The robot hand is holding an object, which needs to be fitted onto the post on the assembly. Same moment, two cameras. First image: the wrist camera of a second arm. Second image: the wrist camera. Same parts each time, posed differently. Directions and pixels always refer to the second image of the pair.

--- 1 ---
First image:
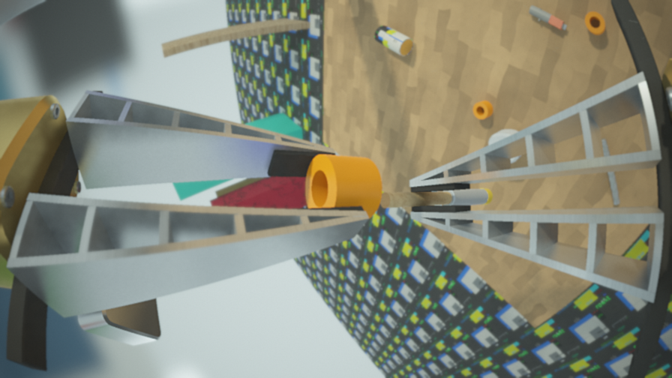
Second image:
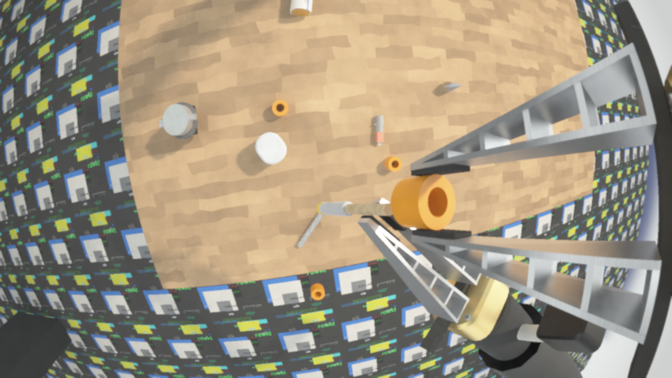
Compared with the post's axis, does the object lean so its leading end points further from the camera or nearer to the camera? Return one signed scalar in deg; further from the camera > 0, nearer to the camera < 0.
0.0
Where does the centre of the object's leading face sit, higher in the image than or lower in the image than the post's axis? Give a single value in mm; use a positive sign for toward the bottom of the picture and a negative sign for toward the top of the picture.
-3.2
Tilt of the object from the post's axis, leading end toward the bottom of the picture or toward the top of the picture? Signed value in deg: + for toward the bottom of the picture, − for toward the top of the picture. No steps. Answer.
-0.1

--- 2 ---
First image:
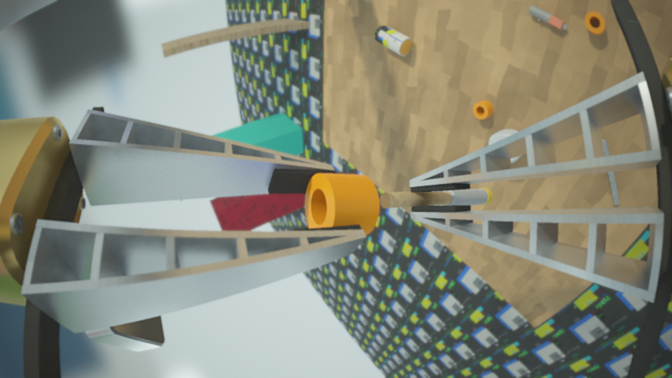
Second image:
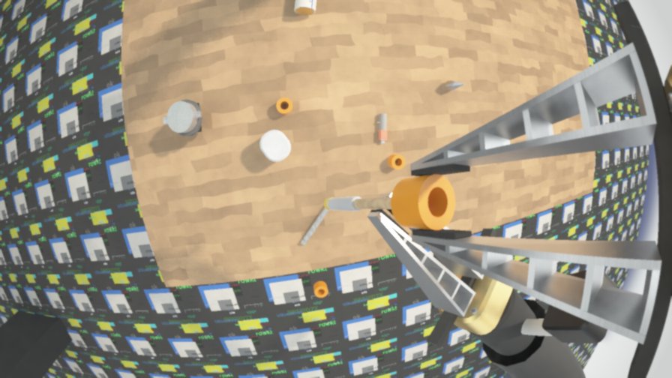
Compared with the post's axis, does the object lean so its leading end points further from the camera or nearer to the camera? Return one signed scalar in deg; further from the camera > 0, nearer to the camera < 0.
0.0
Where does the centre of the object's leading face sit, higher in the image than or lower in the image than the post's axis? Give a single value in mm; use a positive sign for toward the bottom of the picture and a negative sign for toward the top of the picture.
0.0
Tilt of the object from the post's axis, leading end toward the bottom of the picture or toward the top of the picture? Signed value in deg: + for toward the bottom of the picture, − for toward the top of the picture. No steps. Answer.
0.0

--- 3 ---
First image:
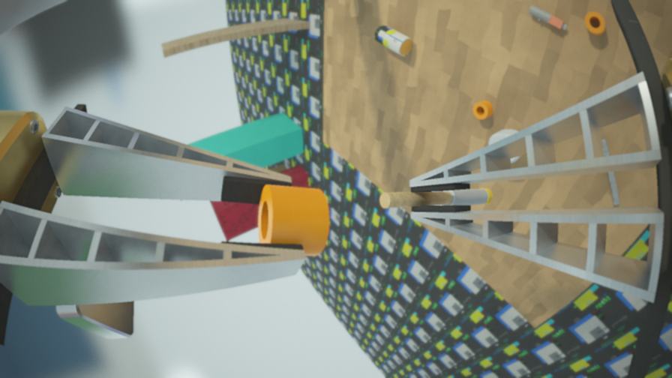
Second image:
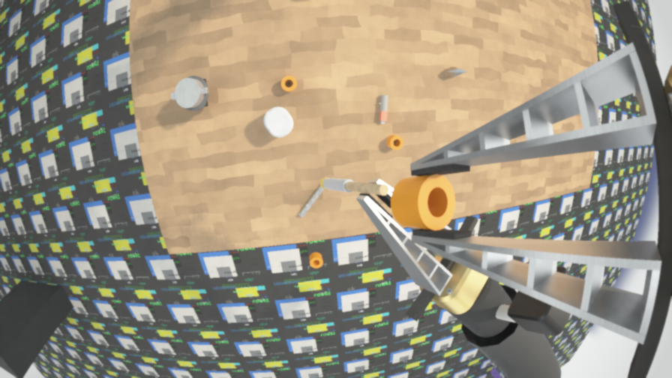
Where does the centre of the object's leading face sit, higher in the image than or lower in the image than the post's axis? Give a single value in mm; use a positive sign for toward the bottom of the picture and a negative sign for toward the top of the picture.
4.7
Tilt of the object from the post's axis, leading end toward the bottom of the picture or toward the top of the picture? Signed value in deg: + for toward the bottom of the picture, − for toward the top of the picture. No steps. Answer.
5.8

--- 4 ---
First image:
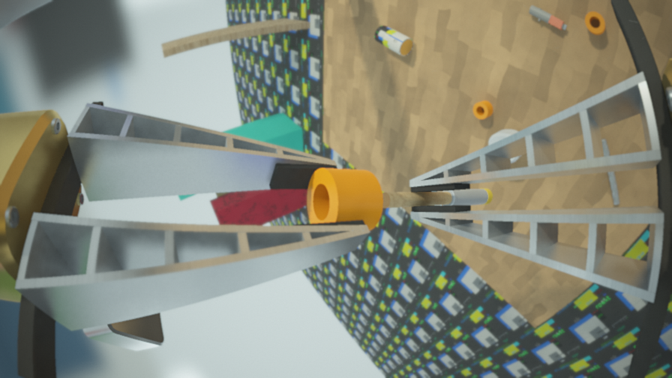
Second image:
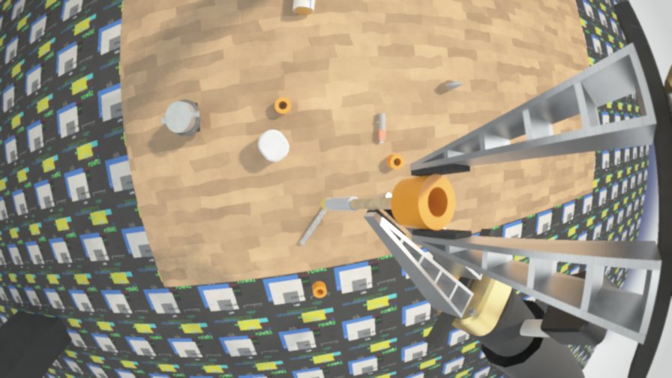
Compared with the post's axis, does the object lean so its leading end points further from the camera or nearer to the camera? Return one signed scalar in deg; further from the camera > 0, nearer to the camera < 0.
0.0
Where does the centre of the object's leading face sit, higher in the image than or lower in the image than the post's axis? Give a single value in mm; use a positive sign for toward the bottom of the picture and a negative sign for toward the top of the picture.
0.0
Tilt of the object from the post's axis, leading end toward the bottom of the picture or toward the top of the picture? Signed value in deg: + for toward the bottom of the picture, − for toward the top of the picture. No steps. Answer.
0.0

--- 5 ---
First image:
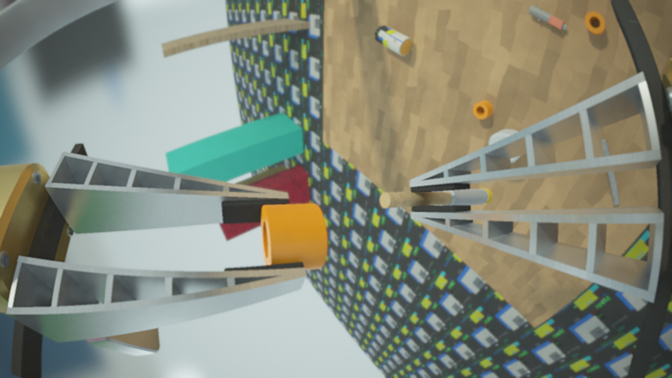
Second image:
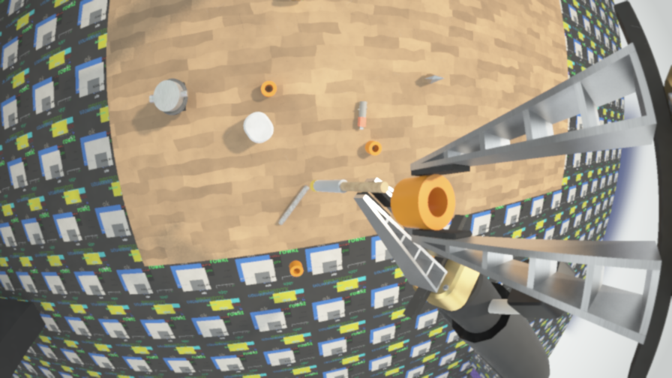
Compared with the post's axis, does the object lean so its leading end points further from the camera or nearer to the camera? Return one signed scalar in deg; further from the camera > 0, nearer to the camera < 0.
6.6
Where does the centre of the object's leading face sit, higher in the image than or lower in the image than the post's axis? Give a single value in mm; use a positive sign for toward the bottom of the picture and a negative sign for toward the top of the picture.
7.5
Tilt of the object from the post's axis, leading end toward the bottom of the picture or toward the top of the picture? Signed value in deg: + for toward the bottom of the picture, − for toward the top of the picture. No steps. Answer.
4.0

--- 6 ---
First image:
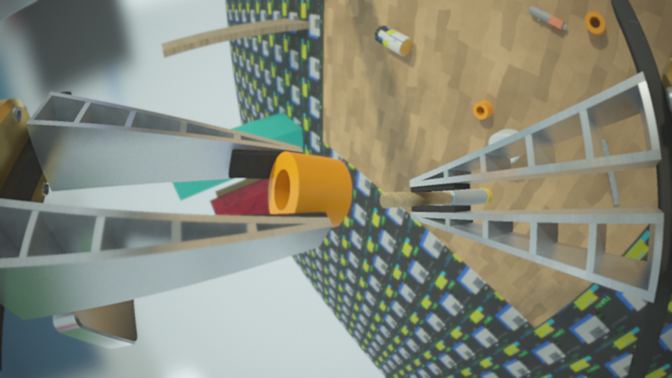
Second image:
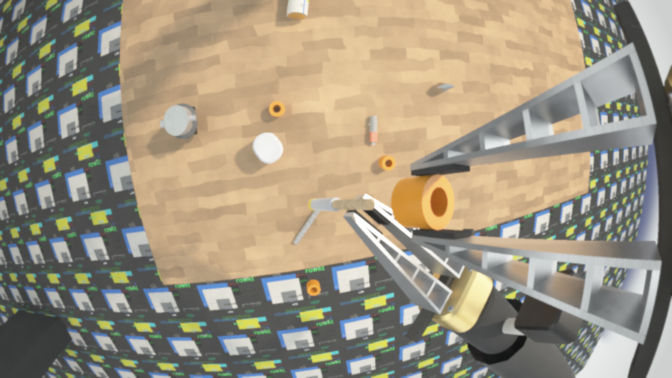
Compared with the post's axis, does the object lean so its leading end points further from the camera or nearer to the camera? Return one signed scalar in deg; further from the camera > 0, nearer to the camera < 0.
-5.7
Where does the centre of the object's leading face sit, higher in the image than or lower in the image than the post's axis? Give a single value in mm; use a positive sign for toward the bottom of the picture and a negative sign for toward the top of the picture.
-0.4
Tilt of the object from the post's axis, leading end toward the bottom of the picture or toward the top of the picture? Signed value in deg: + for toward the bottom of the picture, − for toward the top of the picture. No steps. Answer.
-0.3
